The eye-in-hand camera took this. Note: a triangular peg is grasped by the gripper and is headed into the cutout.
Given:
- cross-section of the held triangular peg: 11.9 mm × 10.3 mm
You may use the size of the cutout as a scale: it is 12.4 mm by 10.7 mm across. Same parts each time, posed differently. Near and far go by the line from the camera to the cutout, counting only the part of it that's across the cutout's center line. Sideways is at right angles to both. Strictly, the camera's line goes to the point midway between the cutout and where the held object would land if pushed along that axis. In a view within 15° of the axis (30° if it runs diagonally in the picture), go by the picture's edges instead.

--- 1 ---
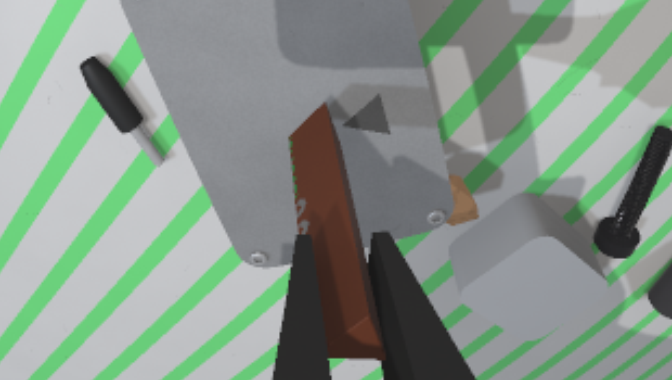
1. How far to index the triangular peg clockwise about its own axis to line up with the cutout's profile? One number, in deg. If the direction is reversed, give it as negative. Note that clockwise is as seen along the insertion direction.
+1
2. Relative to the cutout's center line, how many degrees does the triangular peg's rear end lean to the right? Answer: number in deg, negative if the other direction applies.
+4
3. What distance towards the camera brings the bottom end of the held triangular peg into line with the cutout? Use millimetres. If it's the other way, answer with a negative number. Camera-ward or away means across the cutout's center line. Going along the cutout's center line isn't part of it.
-6.0

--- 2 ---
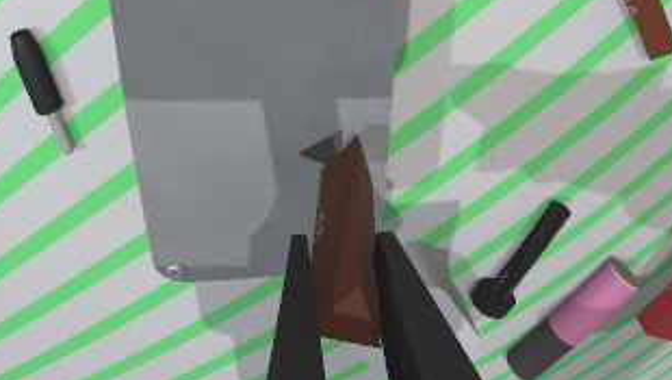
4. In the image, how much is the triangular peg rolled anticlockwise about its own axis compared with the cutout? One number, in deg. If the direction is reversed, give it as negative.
+16
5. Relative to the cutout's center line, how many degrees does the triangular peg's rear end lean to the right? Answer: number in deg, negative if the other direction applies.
-7
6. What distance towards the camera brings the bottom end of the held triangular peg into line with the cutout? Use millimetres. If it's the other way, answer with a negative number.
-0.8

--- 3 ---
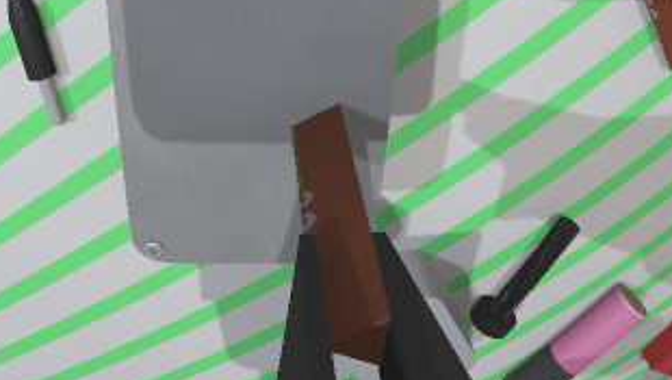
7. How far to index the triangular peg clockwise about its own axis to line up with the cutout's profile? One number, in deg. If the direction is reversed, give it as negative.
0
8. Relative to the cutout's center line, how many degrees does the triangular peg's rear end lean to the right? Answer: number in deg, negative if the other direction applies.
0
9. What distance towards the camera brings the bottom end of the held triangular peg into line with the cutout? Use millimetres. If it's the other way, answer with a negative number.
0.0

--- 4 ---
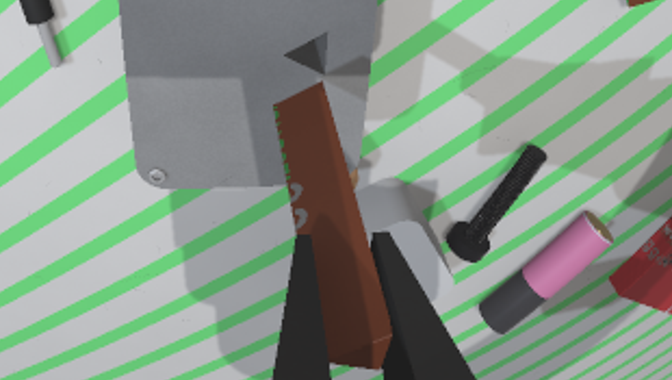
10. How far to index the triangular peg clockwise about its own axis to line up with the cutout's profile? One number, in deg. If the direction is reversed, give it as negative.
0
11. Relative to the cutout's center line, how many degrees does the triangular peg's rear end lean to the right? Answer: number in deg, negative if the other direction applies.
0
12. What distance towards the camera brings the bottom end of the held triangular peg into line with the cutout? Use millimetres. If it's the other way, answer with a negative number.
-1.2

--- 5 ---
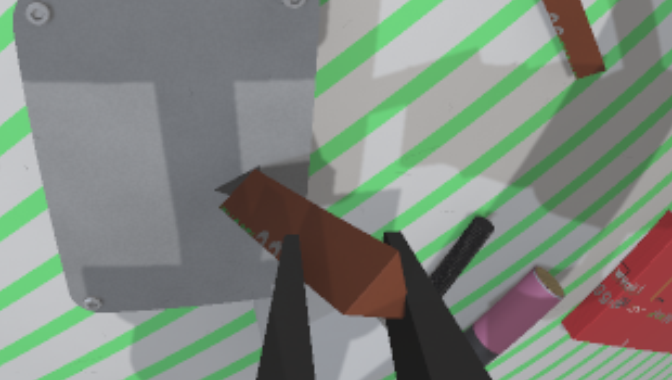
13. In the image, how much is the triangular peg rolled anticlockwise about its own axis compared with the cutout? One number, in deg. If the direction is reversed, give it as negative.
+8
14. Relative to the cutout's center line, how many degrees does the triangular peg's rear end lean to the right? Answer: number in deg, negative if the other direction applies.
+15
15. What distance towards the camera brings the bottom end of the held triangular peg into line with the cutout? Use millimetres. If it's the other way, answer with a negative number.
0.0

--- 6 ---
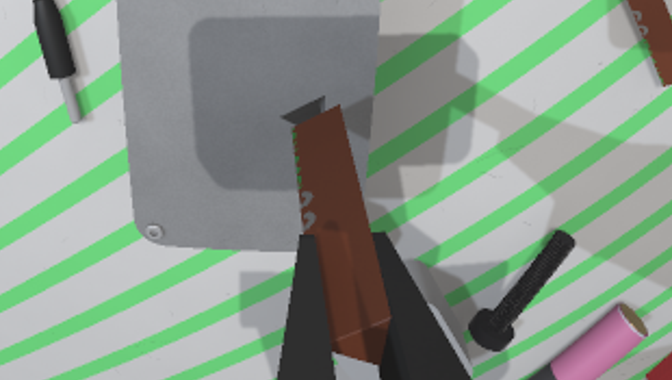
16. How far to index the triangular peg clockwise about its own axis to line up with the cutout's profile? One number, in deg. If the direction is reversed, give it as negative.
0
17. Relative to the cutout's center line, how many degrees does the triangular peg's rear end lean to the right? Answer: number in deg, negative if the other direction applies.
+3
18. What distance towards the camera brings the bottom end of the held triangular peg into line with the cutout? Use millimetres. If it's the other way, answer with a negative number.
-3.9

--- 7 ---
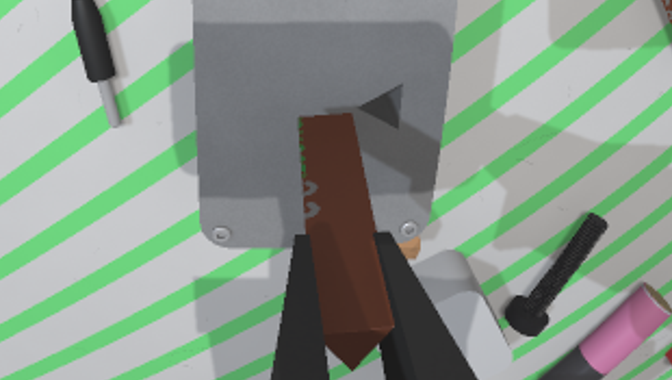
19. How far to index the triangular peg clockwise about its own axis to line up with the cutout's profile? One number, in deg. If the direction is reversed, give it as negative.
-25
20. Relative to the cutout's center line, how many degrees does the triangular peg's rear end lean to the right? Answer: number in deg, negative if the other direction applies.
-3
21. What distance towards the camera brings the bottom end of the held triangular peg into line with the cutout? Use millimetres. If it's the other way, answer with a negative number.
-6.0

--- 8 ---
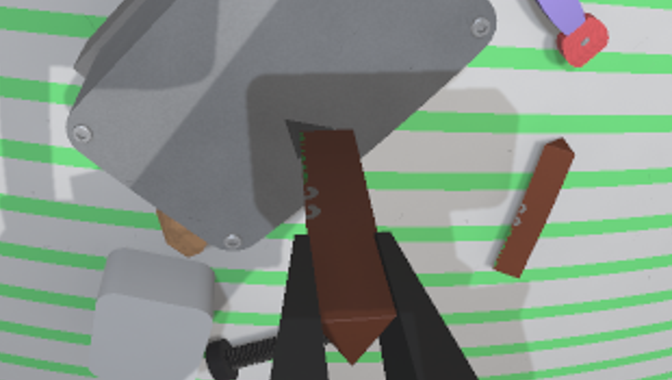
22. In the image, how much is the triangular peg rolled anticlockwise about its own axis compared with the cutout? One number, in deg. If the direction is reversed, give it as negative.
+16
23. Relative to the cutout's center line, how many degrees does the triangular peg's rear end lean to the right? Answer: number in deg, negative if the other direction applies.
-1
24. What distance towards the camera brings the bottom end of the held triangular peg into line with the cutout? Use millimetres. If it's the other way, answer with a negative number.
-3.5
